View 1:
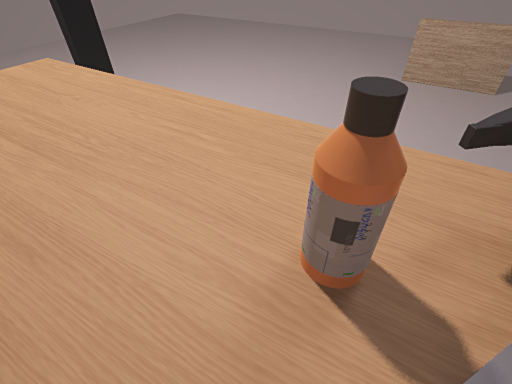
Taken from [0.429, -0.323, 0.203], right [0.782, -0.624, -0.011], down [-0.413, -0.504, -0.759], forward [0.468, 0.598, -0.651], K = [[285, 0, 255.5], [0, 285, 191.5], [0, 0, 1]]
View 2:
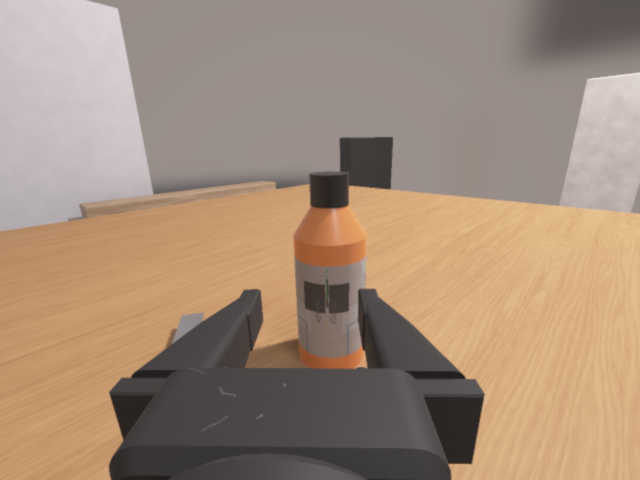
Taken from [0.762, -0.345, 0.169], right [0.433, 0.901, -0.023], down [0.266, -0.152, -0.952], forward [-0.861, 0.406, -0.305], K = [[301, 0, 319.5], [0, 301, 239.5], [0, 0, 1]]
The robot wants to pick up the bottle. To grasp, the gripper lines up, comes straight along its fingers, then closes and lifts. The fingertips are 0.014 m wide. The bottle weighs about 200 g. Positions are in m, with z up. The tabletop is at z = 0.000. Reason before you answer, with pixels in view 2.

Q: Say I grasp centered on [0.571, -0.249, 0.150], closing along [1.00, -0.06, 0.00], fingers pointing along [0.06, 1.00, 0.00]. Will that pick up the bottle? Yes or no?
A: Open fingertips: [314, 169] and [339, 174]
Their height above the table: 0.150 m
Way in: clear.
The fingers overlap it by 0.012 m from their tips.
Width at the pads: 0.026 m
Once gripped, the pads press on it about 10° from head-on.
Weight: about 200 g
Center of mass: [330, 284]
The pads can hold that.
Answer: Yes
